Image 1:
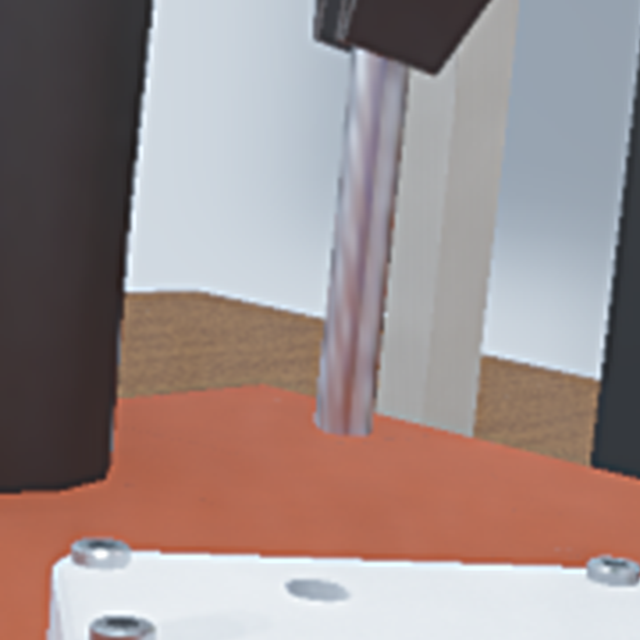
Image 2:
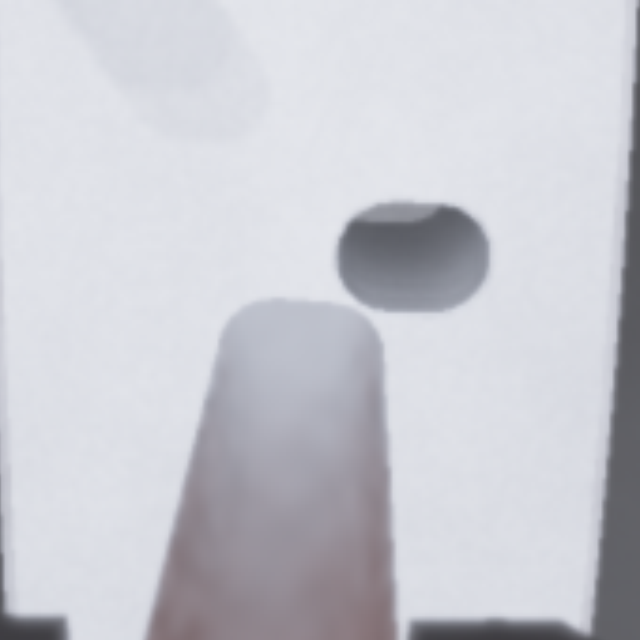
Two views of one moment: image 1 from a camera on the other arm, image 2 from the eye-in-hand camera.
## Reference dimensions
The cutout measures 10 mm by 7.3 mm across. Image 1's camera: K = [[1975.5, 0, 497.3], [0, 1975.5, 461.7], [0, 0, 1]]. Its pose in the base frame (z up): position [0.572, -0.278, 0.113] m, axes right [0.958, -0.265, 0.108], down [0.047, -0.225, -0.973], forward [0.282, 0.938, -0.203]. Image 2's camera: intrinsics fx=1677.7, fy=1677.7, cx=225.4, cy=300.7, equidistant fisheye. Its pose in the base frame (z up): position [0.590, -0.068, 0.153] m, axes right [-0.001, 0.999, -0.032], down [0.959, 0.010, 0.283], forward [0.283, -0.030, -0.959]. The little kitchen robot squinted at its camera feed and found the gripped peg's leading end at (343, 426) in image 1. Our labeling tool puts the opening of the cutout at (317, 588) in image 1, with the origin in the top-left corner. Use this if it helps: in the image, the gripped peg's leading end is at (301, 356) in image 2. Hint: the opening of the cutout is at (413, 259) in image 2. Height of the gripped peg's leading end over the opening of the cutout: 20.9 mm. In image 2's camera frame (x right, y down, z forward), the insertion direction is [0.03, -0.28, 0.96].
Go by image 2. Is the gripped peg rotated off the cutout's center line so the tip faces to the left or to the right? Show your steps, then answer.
Tip at (301, 356)
20 mm back along its center line: (286, 509)
If it were straight, that would be at (306, 510)
The difference has a component of 19.6 px to the left
At about 24.52 px/mm, that's 19.6 / 24.52 = 0.8 mm
Its tail end leans asin(0.8 / 20) = 2° that way, so its tip points to the right
Answer: Right

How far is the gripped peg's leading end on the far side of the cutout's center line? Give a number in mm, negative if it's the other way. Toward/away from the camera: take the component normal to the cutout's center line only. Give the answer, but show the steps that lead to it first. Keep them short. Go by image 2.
Image 2: tip at (301, 356), cutout at (413, 259)
Image 1: tip at (343, 426), cutout at (317, 588)
Let g be the gap along the axis, d the offset away from image 2's camera, and s the offset to the right in image 2
s ≈ -7.3 mm
In image 2 it looks 3.2 mm out along the axis: 0.27 g + 0.96 d + 0.12 s = 3.2
In image 1 it looks 18.1 mm out along the axis: 0.96 g + 0.1 d + 0.25 s = 18.1
Solving: g = 20.9 mm, d = -1.6 mm
Answer: -1.6

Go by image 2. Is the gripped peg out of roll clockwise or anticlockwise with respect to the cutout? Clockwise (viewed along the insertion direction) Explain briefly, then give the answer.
Across its tip, its midline runs from (218, 349) to (383, 363)
Matched to the cutout, that would run from (218, 353) to (384, 358)
So it's rolled about 3° clockwise
Answer: Clockwise

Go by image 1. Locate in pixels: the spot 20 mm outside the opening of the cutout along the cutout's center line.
(333, 420)

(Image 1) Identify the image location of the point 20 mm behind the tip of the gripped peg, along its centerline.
(361, 247)

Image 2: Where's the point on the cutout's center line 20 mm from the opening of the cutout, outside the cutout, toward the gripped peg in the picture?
(442, 357)

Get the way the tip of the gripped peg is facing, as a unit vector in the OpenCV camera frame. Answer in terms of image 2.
[0.07, -0.28, 0.96]

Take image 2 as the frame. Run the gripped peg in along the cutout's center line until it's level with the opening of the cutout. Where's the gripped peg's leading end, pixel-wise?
(297, 253)

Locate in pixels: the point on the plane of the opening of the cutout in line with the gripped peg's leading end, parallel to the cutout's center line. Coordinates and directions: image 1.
(326, 607)
